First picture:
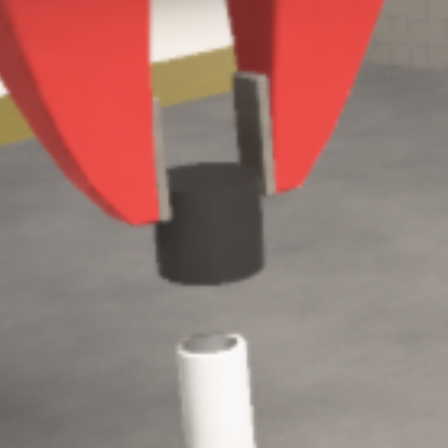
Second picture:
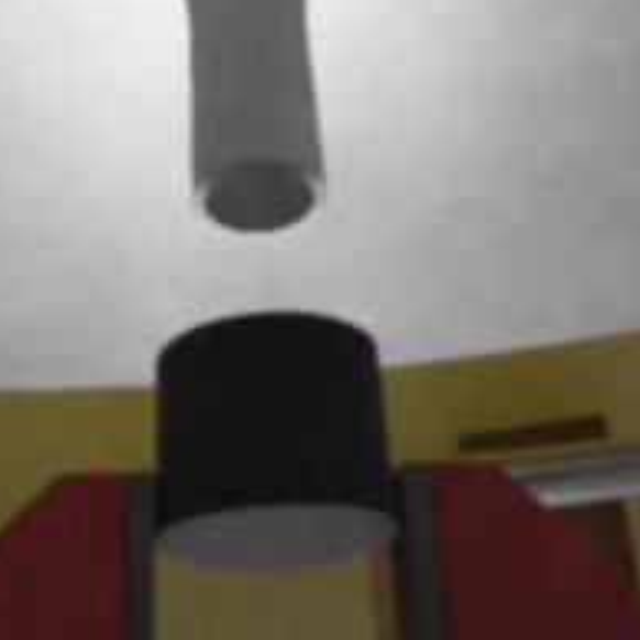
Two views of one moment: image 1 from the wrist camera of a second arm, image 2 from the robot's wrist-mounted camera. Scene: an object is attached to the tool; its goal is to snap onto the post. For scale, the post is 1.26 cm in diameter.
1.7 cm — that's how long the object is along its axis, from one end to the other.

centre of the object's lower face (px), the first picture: (211, 268)
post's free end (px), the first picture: (210, 344)
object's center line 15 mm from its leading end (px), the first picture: (205, 186)
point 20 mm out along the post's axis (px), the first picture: (200, 238)
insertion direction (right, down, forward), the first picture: [0.10, 0.94, 0.34]
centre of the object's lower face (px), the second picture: (267, 359)
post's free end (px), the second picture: (259, 202)
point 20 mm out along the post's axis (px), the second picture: (271, 396)
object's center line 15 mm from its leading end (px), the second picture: (276, 521)
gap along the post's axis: 0.0150 m
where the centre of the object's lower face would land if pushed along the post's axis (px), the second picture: (258, 219)
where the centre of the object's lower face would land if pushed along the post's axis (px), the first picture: (218, 348)

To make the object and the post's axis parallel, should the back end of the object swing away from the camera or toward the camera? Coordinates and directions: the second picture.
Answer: toward

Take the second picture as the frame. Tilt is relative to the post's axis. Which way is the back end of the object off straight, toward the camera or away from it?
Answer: Away from the camera, by 2°.

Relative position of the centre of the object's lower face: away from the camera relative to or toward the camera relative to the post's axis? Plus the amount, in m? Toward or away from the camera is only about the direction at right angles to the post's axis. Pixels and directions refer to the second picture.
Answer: away, 0.0028 m

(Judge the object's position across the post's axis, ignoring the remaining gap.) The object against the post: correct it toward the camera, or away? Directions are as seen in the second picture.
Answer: toward the camera

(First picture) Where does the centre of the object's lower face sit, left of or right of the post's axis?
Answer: right

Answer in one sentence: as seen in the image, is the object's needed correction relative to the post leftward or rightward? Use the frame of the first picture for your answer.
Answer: Its needed correction is leftward.

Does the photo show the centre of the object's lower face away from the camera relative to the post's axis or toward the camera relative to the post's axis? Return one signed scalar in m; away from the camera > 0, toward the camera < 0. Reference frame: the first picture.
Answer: -0.0024

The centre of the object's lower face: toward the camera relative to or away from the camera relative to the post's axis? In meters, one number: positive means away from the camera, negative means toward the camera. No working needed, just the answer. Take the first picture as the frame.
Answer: -0.0024

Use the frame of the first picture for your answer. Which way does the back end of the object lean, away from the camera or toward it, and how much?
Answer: Toward the camera, 2 degrees.

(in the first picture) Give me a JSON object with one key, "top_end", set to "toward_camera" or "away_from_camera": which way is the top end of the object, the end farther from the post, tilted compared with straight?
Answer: {"top_end": "toward_camera"}
